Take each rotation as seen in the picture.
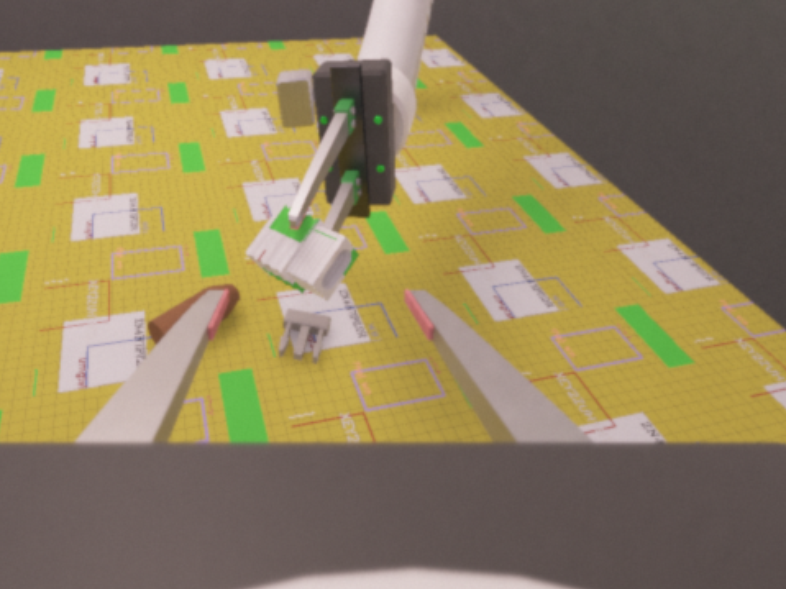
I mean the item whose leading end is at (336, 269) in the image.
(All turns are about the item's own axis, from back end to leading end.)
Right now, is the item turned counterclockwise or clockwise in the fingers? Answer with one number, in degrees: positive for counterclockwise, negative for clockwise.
+29.2
